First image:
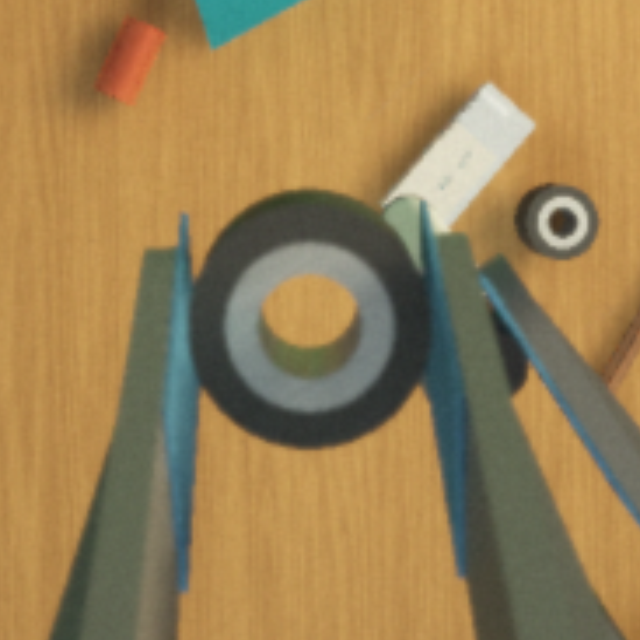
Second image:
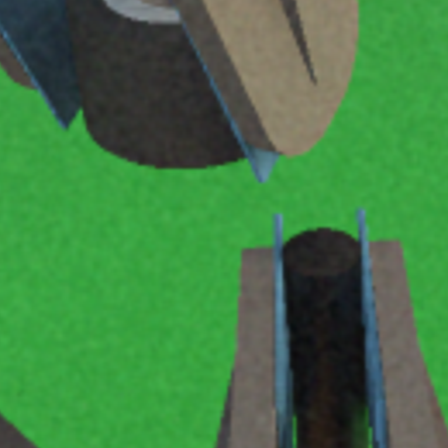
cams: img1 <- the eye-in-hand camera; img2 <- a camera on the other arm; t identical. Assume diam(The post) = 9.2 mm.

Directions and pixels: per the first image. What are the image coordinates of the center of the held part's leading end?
x=308, y=299
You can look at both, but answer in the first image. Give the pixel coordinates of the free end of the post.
x=493, y=367
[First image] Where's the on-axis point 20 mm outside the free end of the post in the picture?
x=516, y=406
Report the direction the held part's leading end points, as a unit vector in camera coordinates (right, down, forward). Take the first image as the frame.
[0.00, -0.03, 1.00]
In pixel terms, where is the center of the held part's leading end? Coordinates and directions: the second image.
x=196, y=111
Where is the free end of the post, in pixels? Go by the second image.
x=321, y=251
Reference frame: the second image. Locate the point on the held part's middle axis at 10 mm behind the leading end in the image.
x=188, y=40
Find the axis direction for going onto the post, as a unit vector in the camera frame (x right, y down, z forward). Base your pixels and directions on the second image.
[0.05, 0.85, 0.52]
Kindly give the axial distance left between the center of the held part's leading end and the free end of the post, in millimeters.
7 mm
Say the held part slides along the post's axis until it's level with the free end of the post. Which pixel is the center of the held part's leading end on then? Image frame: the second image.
x=201, y=156
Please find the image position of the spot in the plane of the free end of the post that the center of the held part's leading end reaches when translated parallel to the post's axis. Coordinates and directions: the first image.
x=308, y=290
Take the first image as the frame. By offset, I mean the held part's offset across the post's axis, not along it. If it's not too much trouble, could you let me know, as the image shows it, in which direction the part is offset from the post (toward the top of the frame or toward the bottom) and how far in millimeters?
Toward the top of the frame, 10 mm
